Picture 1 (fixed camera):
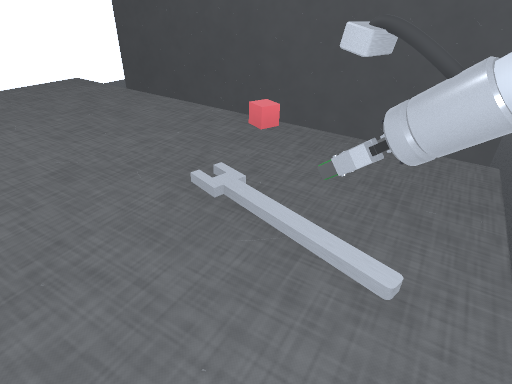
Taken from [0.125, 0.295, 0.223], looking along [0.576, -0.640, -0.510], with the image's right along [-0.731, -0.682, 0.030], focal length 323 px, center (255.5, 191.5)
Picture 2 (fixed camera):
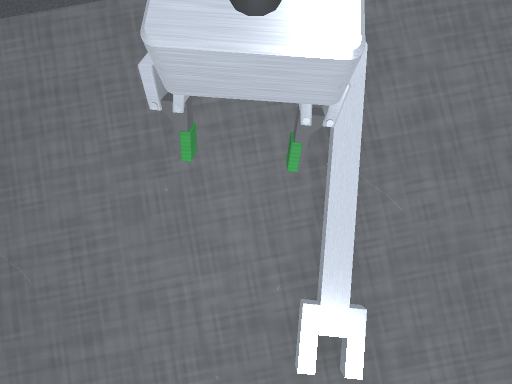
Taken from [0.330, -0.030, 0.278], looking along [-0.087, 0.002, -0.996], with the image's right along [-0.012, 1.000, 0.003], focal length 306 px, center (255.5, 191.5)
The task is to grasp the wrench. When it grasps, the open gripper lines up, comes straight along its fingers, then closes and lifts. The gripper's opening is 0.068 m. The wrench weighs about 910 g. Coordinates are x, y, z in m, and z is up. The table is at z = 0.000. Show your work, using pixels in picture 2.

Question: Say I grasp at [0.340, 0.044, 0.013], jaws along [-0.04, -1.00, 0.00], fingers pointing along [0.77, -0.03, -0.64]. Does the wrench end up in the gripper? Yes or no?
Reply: Open fingertips: [301, 229] and [381, 233]
Their height above the table: 0.013 m
Way in: clear.
The fingers overlap it by 0.011 m from their tips.
Width at the pads: 0.024 m
Once gripped, the pads press on it head-on.
Weight: about 910 g
Center of mass: [339, 215]
The pads can hold that.
Answer: Yes
